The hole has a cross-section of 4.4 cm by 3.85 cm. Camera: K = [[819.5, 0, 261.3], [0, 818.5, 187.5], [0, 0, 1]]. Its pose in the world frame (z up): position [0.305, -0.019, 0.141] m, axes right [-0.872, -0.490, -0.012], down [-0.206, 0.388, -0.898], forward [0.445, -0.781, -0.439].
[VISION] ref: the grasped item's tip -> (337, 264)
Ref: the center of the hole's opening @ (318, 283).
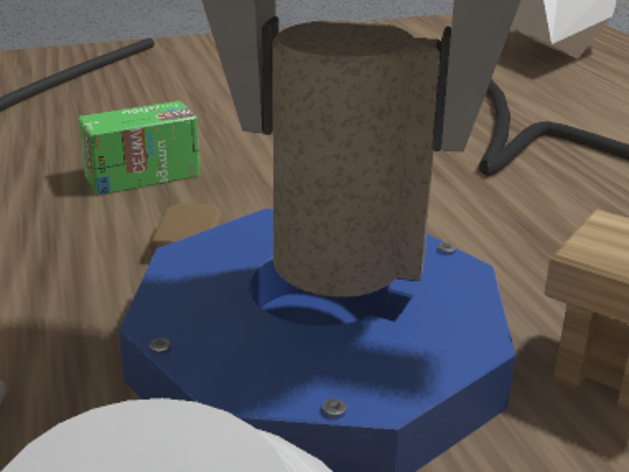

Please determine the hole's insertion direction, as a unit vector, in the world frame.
[0.00, 0.00, -1.00]
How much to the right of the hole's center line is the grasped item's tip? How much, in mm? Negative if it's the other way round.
4.9
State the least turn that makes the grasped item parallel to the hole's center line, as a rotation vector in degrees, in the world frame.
[0, 0, 0]
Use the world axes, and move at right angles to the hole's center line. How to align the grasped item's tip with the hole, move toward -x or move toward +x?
+x
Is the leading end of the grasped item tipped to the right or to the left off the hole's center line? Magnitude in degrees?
0.0°
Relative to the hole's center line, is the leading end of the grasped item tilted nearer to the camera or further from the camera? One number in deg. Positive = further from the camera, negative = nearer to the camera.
0.0
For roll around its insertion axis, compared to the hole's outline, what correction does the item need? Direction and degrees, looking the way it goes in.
Clockwise 13.8°
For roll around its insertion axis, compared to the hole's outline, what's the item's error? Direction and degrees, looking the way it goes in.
Counterclockwise 13.8°
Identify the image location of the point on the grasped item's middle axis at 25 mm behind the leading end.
(339, 181)
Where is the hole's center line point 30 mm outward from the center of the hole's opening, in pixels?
(320, 186)
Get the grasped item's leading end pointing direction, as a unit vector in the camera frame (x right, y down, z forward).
[0.01, 0.90, 0.44]
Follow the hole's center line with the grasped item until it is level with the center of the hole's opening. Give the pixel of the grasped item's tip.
(336, 288)
